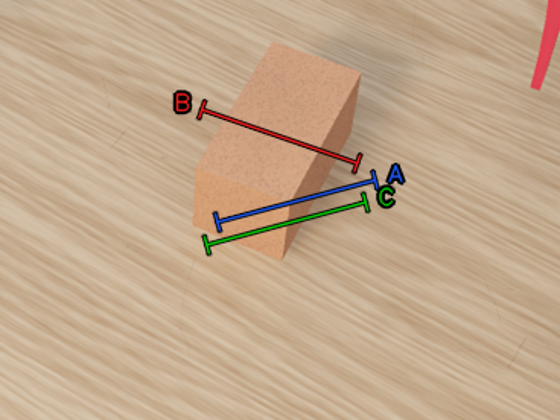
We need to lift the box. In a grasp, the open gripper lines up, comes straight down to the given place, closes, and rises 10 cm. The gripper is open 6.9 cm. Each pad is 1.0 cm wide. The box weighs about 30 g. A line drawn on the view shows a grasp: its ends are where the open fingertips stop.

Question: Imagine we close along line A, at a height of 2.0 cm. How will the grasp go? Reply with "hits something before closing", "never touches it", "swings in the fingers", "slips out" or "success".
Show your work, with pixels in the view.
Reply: Open fingertips: (217, 222) and (375, 180)
Way in: clear.
The fingers overlap it by 1.9 cm from their tips.
They meet a corner or a slope.
That's too steep for friction to hold.
Answer: slips out
